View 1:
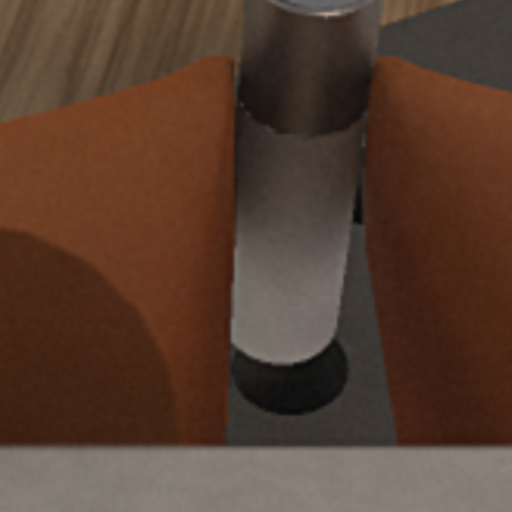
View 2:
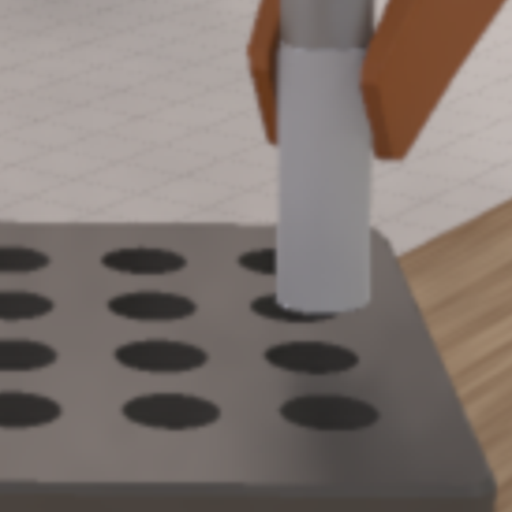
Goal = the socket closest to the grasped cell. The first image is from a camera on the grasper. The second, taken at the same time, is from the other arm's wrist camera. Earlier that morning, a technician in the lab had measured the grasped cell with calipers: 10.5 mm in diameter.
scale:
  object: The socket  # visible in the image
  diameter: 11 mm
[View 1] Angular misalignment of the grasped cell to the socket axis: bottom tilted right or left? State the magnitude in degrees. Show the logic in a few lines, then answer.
Bottom at (279, 318)
30 mm back along its center line: (303, 91)
If it were straight, that would be at (281, 78)
The difference has a component of 22.3 px right
At about 12.55 px/mm, that's 22.3 / 12.55 = 1.8 mm
Its rear end leans asin(1.8 / 30) = 3° that way, so its bottom points left
Answer: Left, 3°
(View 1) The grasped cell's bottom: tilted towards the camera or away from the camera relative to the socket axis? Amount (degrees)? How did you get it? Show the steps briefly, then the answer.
If it were straight, the grasped cell would be seen about 39° from end-on
It's seen about 37° from end-on
Its rear end leans 39 - 37 = 2° towards the camera, so its bottom points away from the camera
Answer: Away, 2°
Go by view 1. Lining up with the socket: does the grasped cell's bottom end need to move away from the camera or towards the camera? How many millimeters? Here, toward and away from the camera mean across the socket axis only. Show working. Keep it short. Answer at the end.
View 1: bottom at (279, 318), socket at (290, 367)
View 2: bottom at (322, 303), socket at (311, 357)
Let g be the gap along the axis, d the offset away from view 1's camera, and s the offset to the right in view 1
s ≈ -1.0 mm
In view 1 it looks 4.4 mm out along the axis: 0.61 g + 0.79 d = 4.4
In view 2 it looks 6.3 mm out along the axis: 0.94 g - 0.33 d + 0.12 s = 6.3
Solving: g = 6.9 mm, d = 0.2 mm
Answer: Towards, 0.2 mm
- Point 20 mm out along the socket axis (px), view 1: (292, 222)
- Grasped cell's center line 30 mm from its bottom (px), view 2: (326, 45)
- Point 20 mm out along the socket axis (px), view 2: (320, 193)
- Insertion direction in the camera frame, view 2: [-0.01, 0.93, 0.36]
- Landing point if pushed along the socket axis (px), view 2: (319, 359)
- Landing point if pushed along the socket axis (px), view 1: (278, 366)
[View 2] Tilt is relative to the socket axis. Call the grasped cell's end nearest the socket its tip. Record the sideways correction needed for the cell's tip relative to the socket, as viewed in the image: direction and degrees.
Left, 2°
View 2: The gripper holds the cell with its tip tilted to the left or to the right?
The tip is tilted to the right.
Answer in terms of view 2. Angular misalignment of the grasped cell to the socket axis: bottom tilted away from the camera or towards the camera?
Towards
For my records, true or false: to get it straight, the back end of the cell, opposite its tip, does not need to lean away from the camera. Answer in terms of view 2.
True
